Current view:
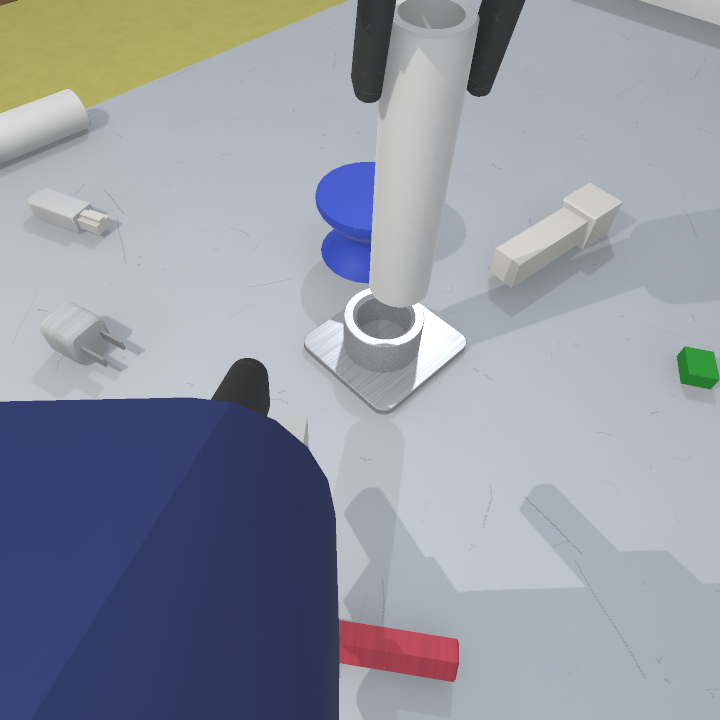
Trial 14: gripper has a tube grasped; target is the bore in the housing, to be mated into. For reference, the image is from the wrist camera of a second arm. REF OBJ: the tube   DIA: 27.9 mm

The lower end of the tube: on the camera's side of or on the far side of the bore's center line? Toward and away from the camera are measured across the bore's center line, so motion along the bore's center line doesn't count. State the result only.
camera's side

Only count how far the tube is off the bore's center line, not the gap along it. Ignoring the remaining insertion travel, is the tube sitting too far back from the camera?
No.

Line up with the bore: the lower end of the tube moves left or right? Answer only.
left

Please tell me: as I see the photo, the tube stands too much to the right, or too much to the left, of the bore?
Too much to the right

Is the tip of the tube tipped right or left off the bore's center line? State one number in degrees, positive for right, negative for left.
0.2

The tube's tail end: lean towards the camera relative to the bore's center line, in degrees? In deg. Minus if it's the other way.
3.1

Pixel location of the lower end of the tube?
(398, 284)

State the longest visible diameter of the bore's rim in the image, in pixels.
55

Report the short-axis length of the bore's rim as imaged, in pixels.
41

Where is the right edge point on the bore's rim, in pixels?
(411, 318)

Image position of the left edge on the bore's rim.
(356, 312)

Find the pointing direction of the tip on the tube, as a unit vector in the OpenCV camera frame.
[-0.03, 0.56, 0.83]

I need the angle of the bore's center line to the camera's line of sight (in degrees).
42.0

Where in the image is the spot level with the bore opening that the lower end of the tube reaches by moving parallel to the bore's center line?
(394, 322)

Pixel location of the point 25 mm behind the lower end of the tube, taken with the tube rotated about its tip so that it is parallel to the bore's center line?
(404, 242)
